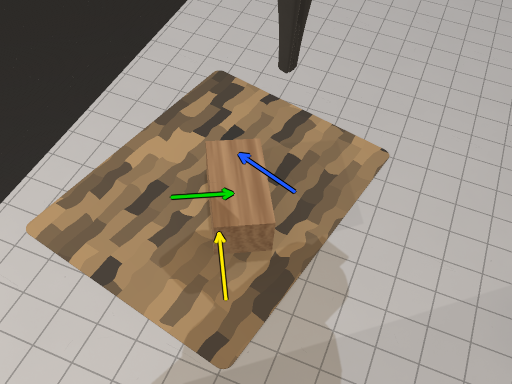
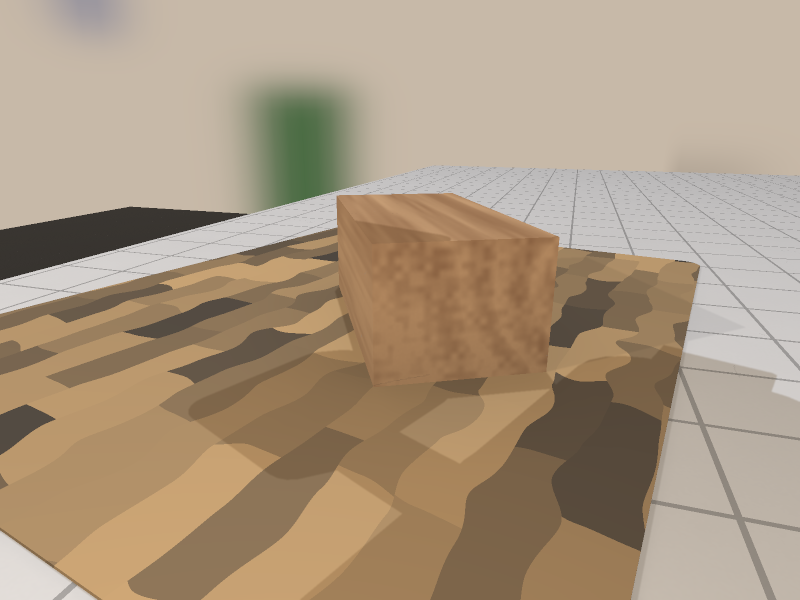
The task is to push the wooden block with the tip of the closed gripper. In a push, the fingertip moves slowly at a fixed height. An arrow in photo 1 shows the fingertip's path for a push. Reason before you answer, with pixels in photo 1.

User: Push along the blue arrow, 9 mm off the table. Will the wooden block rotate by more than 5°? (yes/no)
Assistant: Center of mass: (238, 194)
Path: (294, 191) to (240, 154)
Looking along the push, its line passes 41 mm right of the center of mass.
Pushing on the right turns it counterclockwise.
Answer: yes
